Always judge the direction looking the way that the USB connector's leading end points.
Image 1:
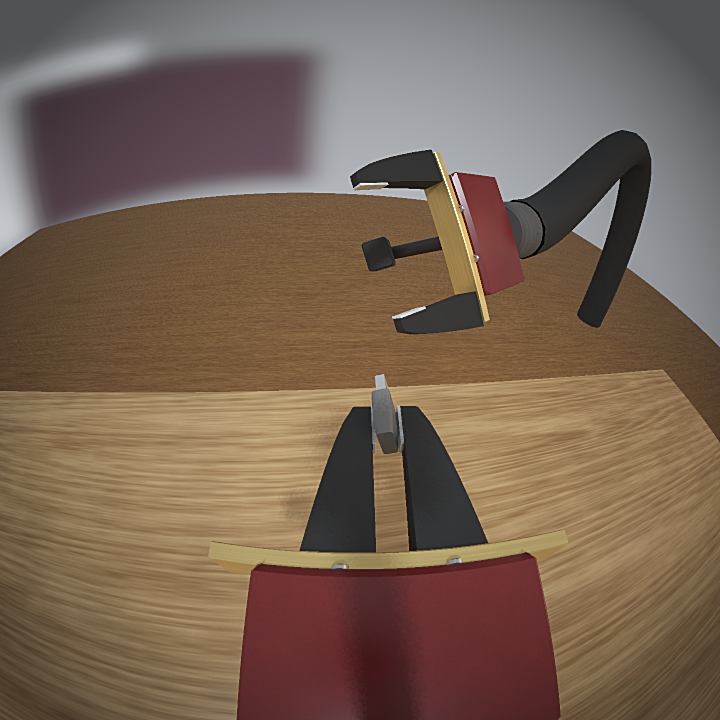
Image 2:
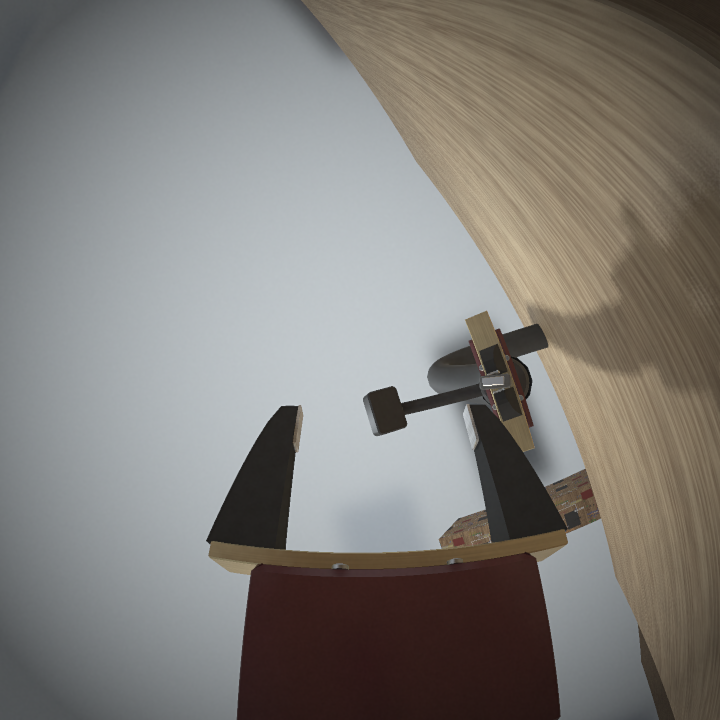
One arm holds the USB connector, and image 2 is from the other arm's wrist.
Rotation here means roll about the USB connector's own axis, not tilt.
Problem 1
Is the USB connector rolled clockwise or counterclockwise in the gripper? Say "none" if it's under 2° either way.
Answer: Counterclockwise
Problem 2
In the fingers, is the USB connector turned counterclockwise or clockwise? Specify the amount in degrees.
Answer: Counterclockwise, 15°
